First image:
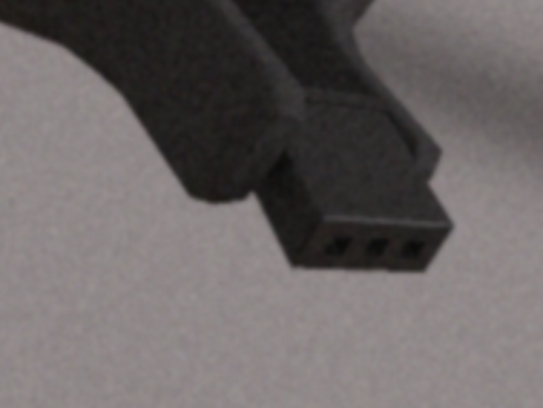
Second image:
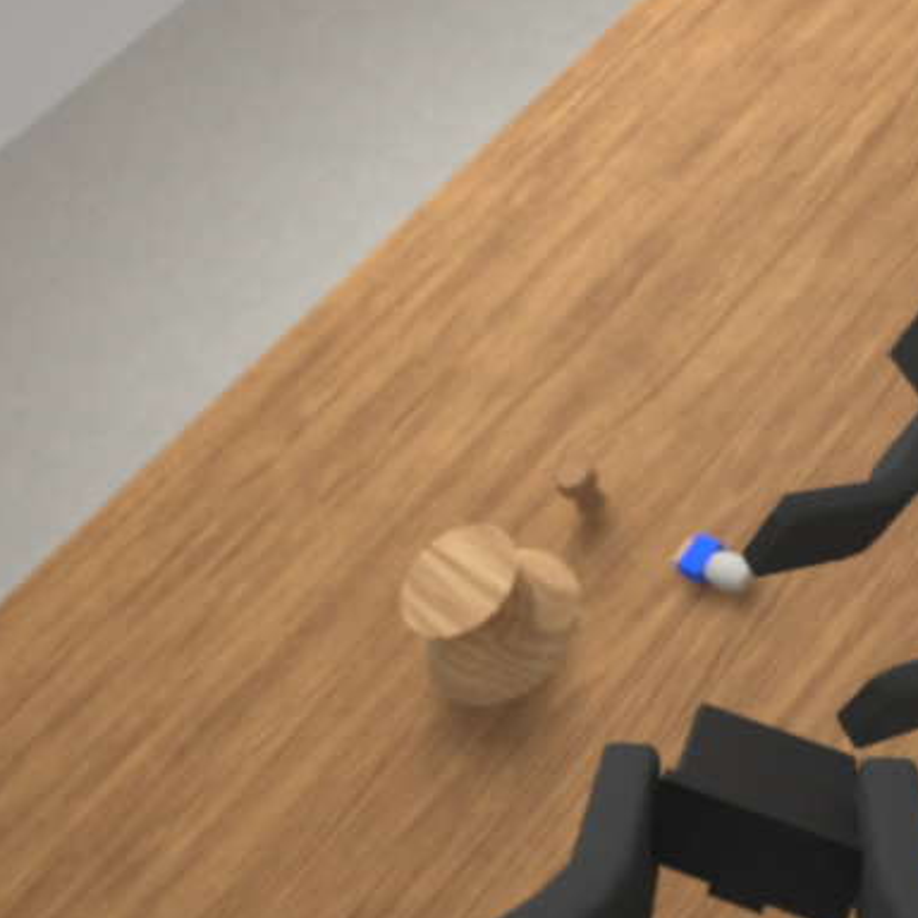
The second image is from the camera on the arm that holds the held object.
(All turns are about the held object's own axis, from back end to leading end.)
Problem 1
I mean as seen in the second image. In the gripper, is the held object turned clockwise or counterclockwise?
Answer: Clockwise
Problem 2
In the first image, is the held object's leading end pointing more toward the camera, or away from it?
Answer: Toward
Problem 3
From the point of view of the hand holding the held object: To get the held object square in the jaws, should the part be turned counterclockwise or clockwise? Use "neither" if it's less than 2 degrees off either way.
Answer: Counterclockwise
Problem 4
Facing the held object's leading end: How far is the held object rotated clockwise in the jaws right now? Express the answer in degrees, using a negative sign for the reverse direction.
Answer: -16
